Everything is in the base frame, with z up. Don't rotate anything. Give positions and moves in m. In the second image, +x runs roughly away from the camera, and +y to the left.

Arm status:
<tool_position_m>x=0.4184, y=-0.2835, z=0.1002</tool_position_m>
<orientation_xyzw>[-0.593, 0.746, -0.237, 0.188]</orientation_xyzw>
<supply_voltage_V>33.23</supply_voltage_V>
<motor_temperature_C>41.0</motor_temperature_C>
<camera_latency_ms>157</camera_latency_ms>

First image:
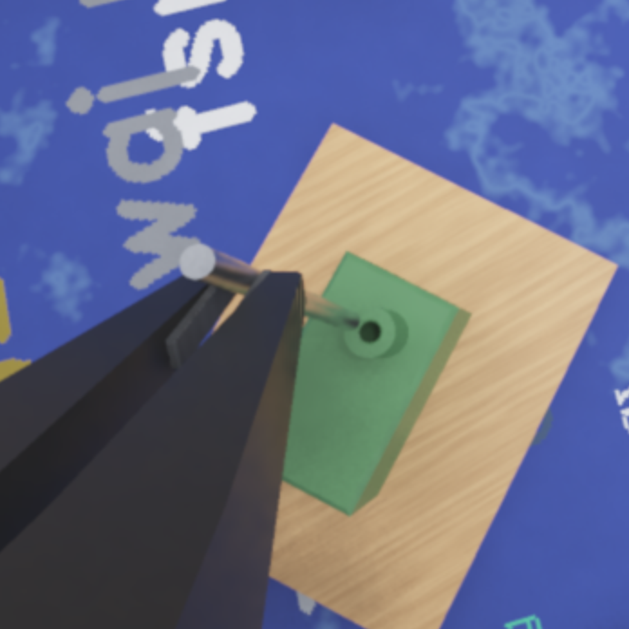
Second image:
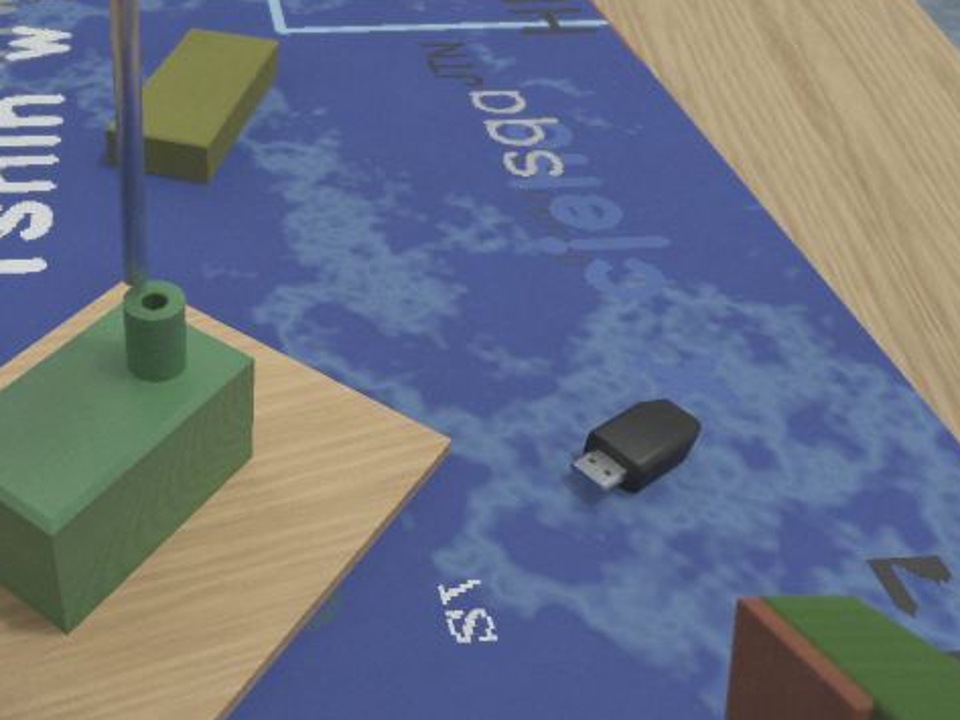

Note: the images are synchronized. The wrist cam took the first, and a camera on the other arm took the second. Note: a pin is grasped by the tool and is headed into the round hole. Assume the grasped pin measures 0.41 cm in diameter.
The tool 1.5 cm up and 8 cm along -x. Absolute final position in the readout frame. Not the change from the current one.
x=0.3384, y=-0.2835, z=0.1152
